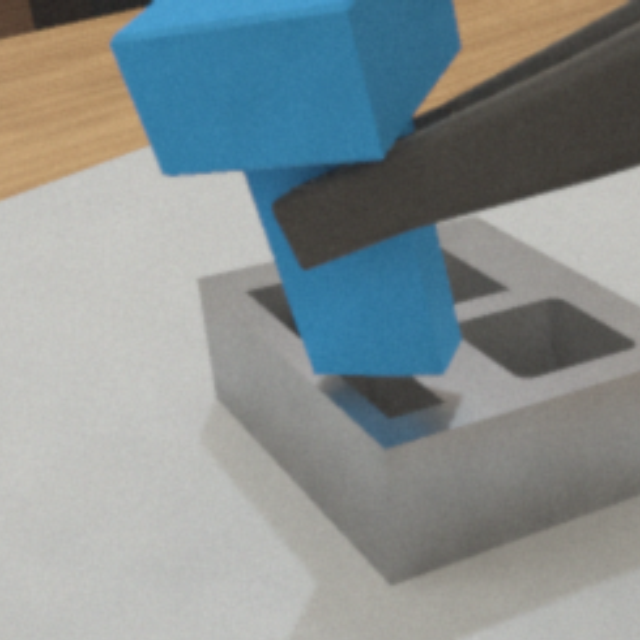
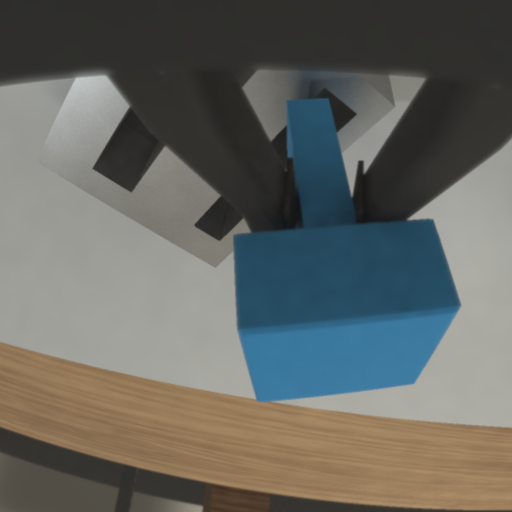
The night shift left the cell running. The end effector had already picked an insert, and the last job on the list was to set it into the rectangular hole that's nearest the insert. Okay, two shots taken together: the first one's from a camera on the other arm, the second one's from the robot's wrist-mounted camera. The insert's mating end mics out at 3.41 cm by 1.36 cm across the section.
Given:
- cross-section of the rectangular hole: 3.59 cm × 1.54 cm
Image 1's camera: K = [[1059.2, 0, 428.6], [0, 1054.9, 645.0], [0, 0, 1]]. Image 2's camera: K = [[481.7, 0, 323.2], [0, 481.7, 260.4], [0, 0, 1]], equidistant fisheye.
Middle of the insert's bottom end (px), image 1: (388, 361)
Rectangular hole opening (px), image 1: (381, 380)
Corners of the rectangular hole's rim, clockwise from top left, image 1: (320, 359), (374, 345), (446, 402), (389, 419)
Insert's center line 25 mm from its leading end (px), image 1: (361, 266)
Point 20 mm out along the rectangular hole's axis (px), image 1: (377, 301)
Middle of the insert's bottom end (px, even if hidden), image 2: (306, 135)
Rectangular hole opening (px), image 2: (307, 133)
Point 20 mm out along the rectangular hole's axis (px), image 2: (304, 164)
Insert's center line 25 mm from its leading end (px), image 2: (315, 187)
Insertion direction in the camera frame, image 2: [0.03, -0.73, 0.69]
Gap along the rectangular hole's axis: 5.3 mm
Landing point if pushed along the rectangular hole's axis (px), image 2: (307, 128)
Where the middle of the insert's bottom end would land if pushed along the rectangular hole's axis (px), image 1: (389, 381)
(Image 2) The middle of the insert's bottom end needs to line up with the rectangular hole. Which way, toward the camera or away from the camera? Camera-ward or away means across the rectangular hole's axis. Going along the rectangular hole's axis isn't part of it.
Away
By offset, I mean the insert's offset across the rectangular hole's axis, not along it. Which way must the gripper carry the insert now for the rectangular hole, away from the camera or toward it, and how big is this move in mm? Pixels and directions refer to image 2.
Away from the camera, 2.0 mm.
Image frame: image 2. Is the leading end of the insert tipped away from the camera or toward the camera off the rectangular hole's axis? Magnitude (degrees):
Toward, 9°
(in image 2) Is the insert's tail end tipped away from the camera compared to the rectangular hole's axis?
Yes
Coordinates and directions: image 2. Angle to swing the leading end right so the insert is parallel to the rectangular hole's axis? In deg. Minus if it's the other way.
10
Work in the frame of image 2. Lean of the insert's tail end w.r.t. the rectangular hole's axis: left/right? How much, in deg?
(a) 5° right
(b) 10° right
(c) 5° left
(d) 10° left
b
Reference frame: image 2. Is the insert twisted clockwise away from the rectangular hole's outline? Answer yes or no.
No
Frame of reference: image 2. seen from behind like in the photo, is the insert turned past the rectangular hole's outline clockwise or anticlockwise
anticlockwise
